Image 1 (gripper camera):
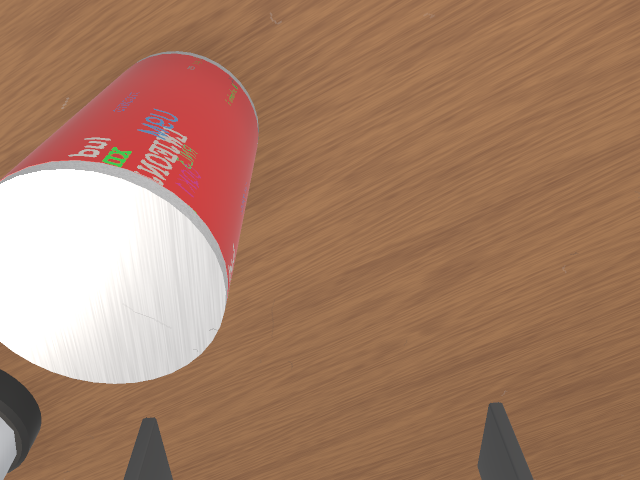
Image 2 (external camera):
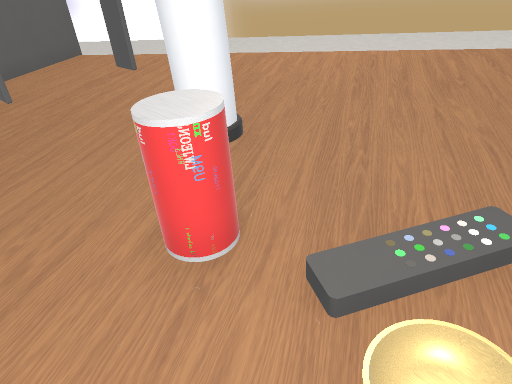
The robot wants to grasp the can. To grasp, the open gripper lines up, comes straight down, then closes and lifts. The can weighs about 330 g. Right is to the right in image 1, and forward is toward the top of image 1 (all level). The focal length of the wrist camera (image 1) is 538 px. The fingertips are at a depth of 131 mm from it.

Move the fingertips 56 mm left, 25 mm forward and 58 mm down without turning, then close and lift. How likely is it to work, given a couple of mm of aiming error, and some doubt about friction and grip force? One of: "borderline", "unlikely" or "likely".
likely

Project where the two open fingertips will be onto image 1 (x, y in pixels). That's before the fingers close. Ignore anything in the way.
(11, 240) and (260, 230)

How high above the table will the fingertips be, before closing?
89 mm
